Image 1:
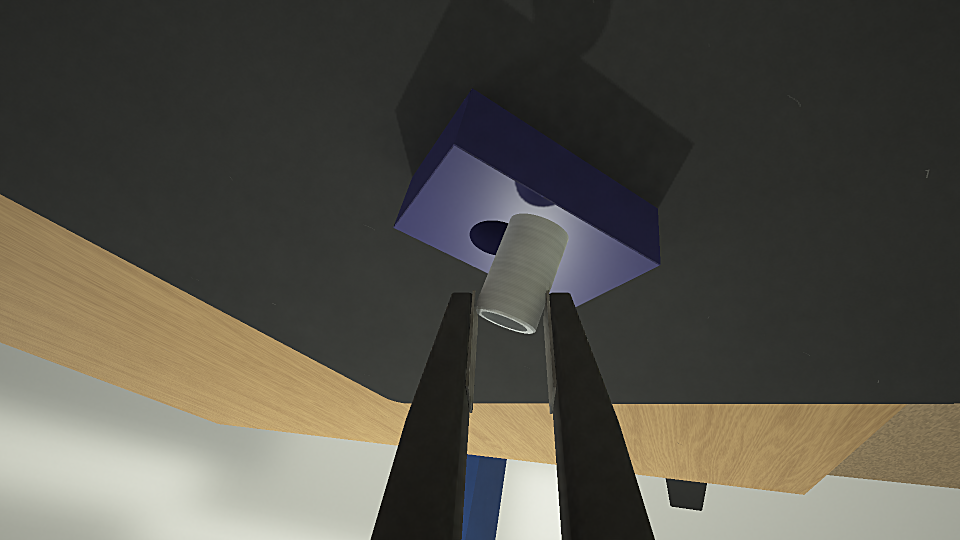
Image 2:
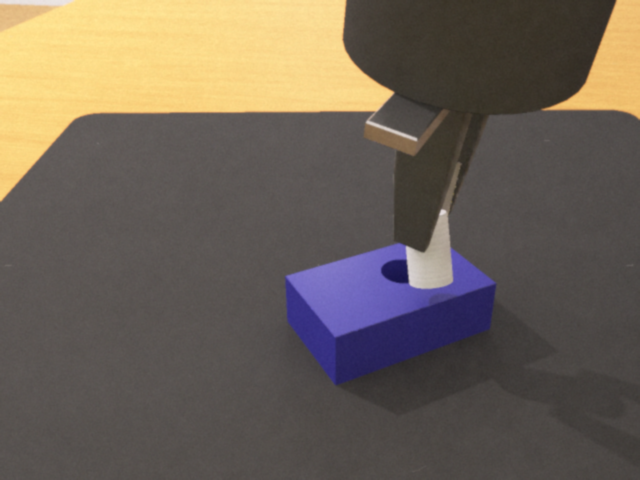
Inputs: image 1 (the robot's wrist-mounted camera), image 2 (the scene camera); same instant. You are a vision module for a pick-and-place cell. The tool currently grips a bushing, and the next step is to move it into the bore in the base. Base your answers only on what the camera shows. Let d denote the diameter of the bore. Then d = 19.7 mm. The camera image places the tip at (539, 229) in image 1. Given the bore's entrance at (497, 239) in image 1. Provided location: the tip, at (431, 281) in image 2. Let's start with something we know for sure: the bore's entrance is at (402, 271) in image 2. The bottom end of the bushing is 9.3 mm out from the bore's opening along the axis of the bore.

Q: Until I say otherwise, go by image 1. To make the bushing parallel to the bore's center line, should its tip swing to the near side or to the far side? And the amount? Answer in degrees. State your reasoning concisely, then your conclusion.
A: If it were straight, the bushing would be seen about 51° from end-on
It's seen about 67° from end-on
Its back end leans 67 - 51 = 16° to the far side, so its tip points to the near side
So: Far side, 16°

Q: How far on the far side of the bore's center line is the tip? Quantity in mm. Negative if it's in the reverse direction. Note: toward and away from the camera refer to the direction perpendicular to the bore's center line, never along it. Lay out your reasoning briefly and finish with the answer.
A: Image 1: tip at (539, 229), bore at (497, 239)
Image 2: tip at (431, 281), bore at (402, 271)
Let g be the gap along the axis, d the offset away from image 1's camera, and s the offset to the right in image 1
s ≈ 12.5 mm
In image 1 it looks -5.1 mm out along the axis: 0.8 g + 0.6 d - 0.03 s = -5.1
In image 2 it looks 12.1 mm across the axis (right is positive): -0.89 d - 0.46 s = 12.1
Solving: g = 9.1 mm, d = -20.1 mm
So: -20.1

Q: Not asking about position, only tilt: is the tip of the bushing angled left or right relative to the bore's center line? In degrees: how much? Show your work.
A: Tip at (539, 229)
20 mm back along its center line: (515, 291)
If it were straight, that would be at (530, 287)
The difference has a component of 13.6 px left
At about 3.65 px/mm, that's 13.6 / 3.65 = 3.7 mm
Its back end leans asin(3.7 / 20) = 11° that way, so its tip points right
So: Right, 11°
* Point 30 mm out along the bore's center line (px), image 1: (481, 315)
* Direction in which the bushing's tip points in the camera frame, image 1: [0.36, -0.89, 0.27]
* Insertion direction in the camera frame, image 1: [0.18, -0.82, 0.54]
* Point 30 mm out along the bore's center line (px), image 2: (405, 213)
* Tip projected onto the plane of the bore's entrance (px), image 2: (429, 299)
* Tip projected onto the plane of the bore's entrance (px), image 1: (542, 206)

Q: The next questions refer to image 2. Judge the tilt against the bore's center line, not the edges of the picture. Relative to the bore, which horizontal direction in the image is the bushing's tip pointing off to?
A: Right

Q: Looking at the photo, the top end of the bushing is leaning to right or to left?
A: left
